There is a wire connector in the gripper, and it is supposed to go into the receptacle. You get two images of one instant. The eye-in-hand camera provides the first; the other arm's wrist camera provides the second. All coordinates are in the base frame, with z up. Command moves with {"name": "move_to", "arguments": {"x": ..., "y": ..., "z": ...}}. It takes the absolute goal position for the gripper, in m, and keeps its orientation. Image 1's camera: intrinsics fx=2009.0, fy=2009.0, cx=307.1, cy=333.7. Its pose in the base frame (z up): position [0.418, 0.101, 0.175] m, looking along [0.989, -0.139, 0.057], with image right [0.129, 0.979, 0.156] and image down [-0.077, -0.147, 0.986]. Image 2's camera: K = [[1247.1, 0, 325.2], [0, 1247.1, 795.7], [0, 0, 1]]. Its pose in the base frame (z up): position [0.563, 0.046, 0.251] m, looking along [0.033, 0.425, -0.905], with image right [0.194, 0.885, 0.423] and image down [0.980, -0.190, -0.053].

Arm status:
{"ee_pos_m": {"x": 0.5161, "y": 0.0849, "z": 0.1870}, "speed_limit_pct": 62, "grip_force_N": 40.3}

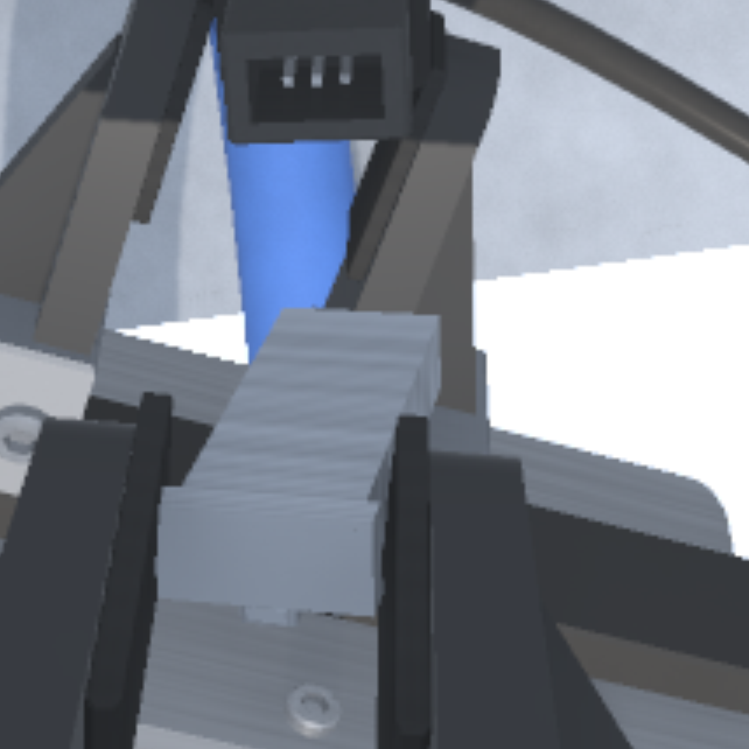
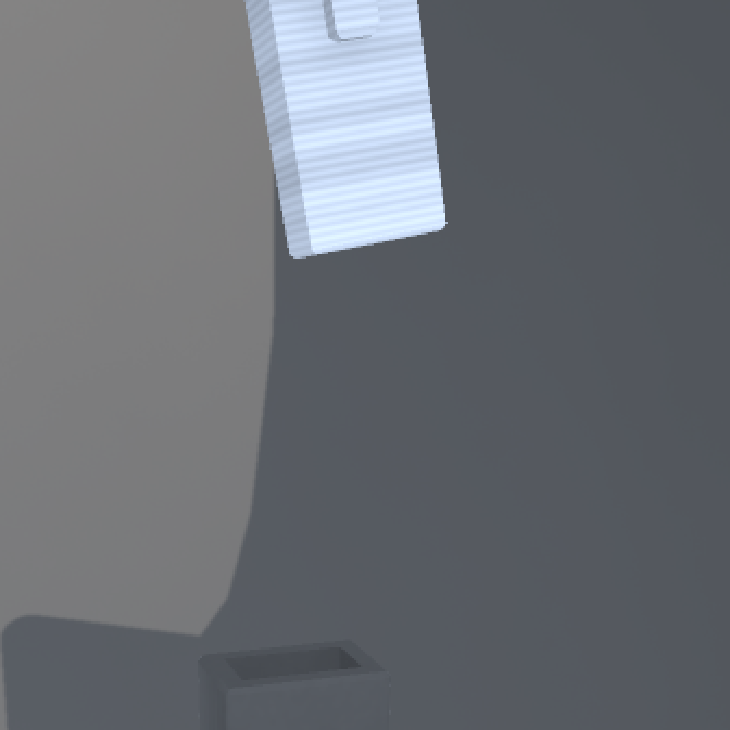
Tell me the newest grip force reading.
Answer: 40.3 N
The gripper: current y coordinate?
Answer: 0.0849
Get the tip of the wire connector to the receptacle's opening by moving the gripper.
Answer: {"name": "move_to", "arguments": {"x": 0.5400, "y": 0.0817, "z": 0.1707}}
